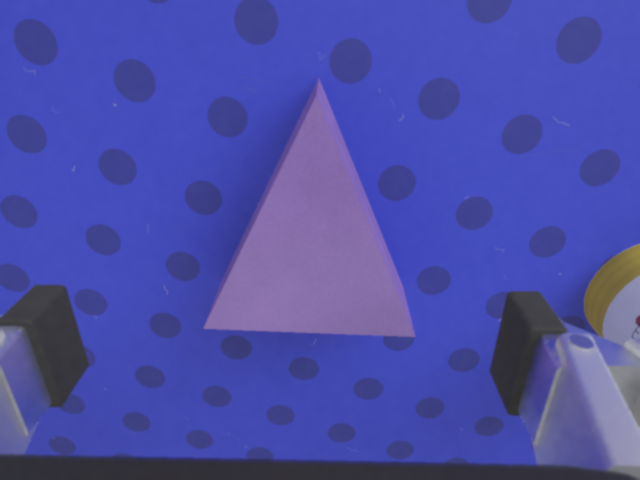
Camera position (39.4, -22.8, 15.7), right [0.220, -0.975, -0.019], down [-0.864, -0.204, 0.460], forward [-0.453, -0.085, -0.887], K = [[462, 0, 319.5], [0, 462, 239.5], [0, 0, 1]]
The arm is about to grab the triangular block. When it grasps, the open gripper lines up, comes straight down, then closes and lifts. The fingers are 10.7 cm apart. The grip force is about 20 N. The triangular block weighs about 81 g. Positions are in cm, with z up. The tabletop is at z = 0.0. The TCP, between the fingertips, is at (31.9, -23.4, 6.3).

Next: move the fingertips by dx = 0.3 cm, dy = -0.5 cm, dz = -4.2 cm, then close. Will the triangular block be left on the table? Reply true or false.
false

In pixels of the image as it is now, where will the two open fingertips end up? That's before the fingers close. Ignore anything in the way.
(152, 244) and (473, 248)

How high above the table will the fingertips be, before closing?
2.1 cm
